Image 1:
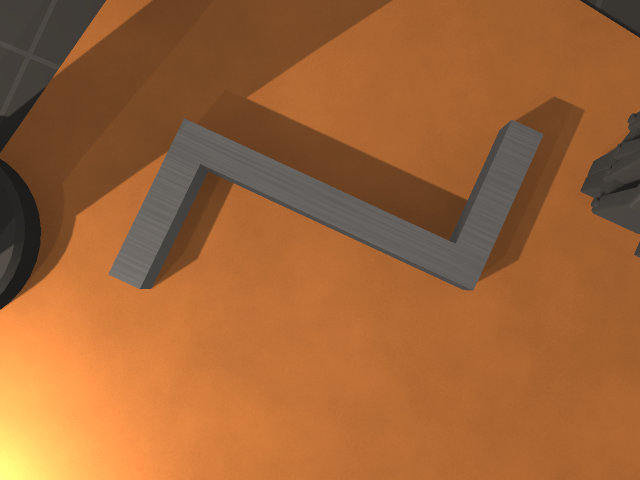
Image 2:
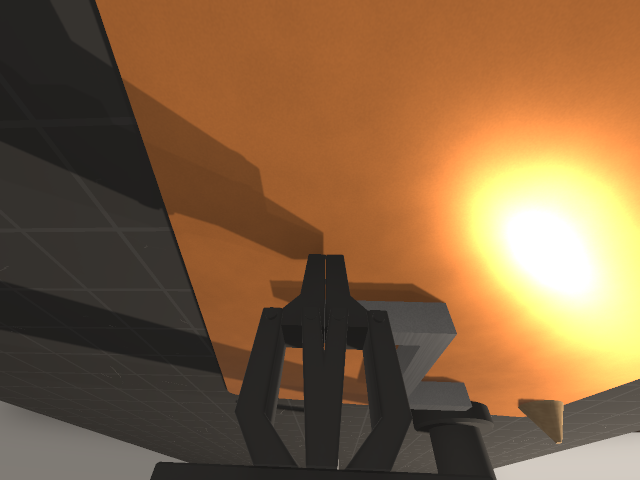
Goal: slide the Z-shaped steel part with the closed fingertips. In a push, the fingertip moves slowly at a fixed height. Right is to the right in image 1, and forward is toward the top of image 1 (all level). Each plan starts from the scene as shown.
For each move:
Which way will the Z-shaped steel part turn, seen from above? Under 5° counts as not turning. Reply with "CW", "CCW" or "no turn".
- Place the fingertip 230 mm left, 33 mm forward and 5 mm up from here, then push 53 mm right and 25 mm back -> no turn
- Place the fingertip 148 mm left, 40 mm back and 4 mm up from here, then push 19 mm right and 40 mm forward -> no turn
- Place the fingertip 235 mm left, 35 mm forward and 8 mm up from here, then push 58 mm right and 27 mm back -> no turn
